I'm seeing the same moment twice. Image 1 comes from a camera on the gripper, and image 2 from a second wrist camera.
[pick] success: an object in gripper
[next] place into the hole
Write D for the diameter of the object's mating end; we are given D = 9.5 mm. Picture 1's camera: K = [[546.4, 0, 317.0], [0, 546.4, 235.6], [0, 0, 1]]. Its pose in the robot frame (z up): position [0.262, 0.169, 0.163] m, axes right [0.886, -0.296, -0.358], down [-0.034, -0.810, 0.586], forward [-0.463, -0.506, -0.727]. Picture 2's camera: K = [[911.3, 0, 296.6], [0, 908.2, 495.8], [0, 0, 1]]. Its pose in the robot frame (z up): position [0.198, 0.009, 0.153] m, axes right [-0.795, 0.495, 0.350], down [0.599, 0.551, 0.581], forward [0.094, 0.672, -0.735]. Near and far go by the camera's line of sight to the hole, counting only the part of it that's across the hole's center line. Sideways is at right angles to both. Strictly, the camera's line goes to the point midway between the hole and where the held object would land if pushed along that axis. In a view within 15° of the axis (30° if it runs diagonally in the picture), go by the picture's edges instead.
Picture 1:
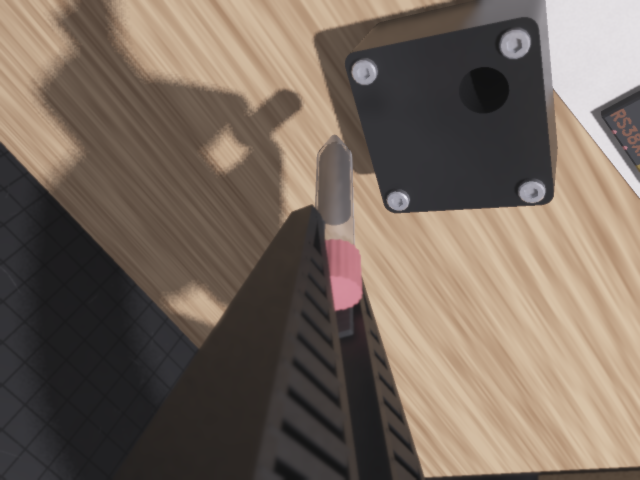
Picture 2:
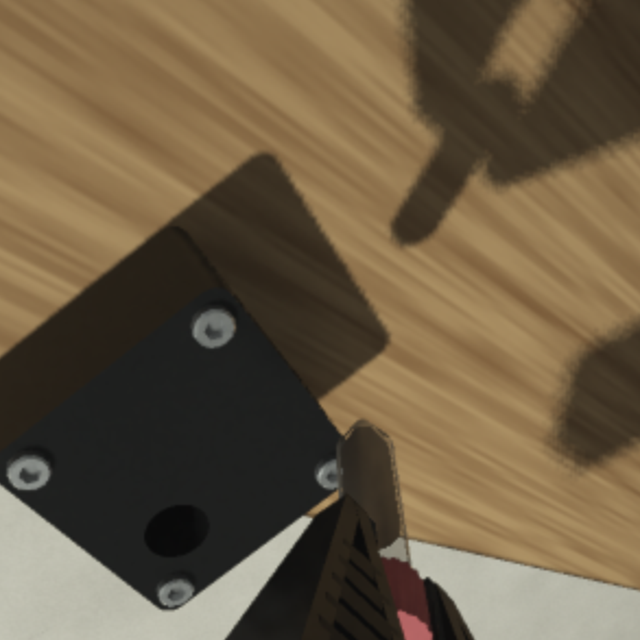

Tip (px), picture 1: (334, 138)
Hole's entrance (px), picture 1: (483, 90)
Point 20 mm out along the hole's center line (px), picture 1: (471, 125)
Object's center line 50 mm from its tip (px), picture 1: (334, 279)
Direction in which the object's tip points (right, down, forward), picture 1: [0.02, -0.73, 0.68]
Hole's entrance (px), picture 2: (177, 531)
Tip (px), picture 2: (362, 424)
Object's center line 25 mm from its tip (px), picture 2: (371, 509)
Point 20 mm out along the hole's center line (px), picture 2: (206, 602)
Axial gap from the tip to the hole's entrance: 10.7 mm
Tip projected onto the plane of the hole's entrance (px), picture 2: (338, 393)
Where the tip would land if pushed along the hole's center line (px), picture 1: (346, 121)
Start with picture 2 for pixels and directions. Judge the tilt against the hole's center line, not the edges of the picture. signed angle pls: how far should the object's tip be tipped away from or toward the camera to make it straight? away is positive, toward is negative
-11.5°
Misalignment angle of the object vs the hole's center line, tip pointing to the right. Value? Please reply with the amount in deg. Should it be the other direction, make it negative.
17.9
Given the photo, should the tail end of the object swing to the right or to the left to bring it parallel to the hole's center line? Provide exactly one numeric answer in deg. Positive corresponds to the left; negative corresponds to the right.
-17.9
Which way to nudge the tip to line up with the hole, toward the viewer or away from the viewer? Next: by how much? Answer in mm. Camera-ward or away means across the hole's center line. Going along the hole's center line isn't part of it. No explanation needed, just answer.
Away, 9.5 mm
